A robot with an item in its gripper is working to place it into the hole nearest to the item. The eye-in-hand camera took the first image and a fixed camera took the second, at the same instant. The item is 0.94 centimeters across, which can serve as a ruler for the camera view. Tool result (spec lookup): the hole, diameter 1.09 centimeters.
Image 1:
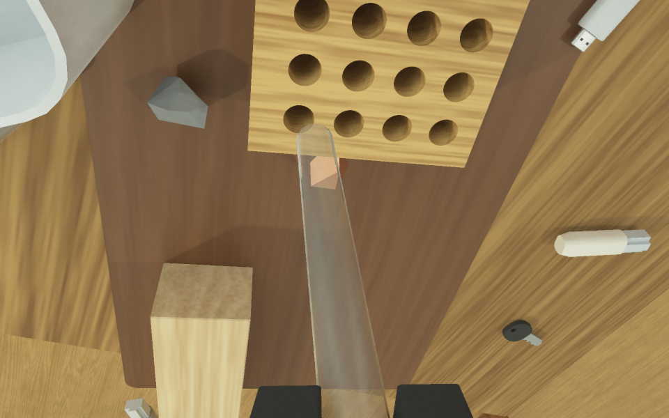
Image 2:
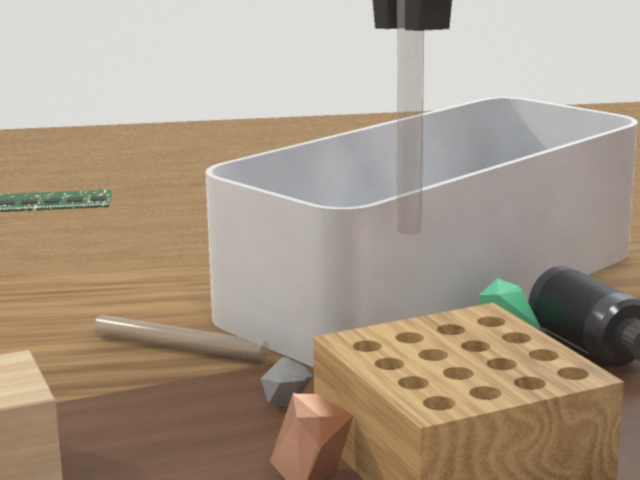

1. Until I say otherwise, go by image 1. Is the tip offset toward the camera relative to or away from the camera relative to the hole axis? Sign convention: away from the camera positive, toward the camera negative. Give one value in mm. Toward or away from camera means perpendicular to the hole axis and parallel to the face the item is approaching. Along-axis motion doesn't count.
0.8
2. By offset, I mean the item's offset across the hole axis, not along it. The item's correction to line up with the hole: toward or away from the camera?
Toward
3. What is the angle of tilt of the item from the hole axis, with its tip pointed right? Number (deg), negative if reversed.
0
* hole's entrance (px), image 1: (305, 70)
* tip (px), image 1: (314, 138)
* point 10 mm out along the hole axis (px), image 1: (306, 83)
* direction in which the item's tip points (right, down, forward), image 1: [-0.11, -0.62, 0.77]
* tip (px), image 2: (408, 230)
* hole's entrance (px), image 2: (409, 337)
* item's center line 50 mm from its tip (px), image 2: (410, 95)
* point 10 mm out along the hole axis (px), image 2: (409, 312)
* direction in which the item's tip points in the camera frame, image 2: [0.01, 0.95, 0.32]
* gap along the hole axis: 42.4 mm
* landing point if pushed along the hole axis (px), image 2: (408, 338)
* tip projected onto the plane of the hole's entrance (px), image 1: (305, 72)
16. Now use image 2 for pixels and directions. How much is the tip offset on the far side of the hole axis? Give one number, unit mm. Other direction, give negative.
-0.5
